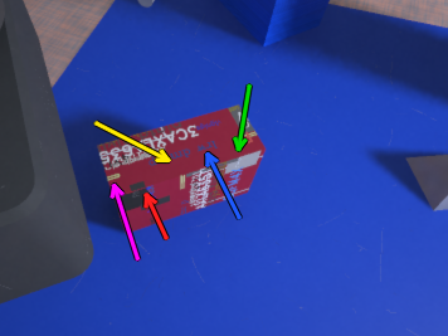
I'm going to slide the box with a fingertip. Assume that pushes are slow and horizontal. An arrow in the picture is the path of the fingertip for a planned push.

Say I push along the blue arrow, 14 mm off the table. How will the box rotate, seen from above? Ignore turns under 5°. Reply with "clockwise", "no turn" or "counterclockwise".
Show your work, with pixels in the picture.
The push goes from [239, 217] to [207, 154].
In the picture, it goes mostly up.
The center of mass is at [180, 171]. Projected to the push's height, it's at [180, 181].
The push's line passes right of the center of mass.
Pushing up, right of the center of mass, turns it counterclockwise.
Answer: counterclockwise
